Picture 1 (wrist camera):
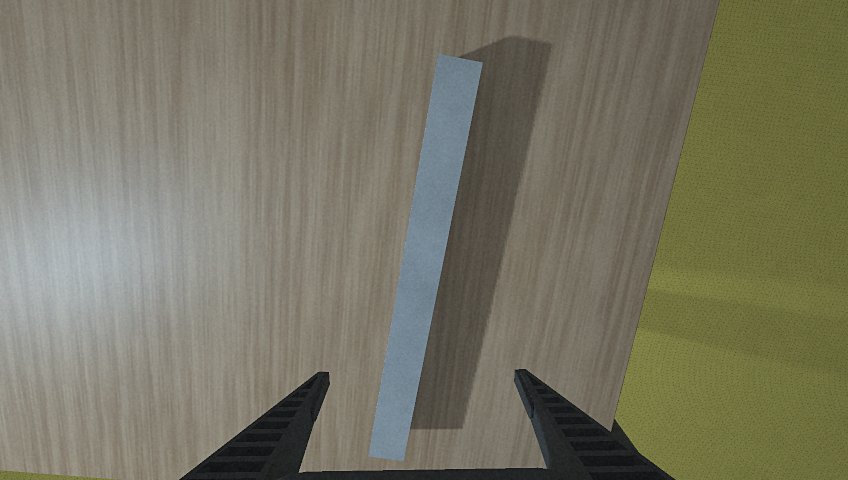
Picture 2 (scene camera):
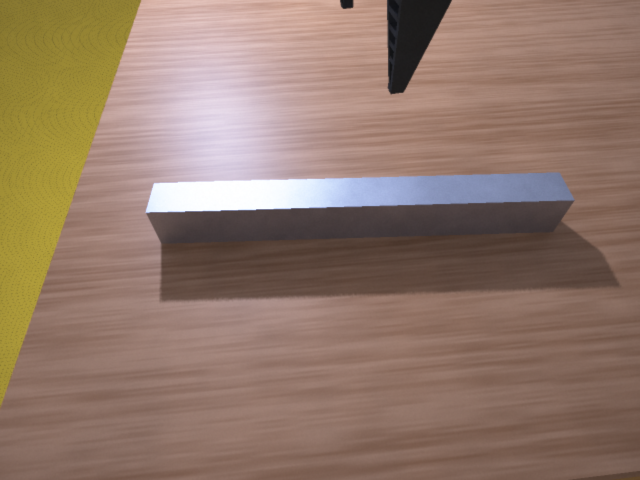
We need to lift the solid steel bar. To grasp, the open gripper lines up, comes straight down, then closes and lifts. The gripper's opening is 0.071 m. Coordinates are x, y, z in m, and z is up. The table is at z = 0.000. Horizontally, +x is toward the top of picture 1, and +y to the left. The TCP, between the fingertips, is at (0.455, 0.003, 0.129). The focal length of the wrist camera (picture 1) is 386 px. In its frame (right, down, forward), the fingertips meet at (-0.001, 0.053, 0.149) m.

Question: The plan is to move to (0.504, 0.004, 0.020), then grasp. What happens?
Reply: It swings in the fingers, since they grip too far from its center of mass.

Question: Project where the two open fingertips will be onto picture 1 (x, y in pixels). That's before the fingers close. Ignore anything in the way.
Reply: (363, 209) and (476, 208)

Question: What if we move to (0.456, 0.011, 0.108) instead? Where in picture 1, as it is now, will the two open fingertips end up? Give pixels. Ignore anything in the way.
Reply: (323, 348) and (485, 346)

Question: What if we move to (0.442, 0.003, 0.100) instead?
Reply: (345, 367) and (497, 364)

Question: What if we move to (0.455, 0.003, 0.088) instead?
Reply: (348, 329) and (494, 327)

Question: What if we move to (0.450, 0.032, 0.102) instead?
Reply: (280, 354) and (436, 352)
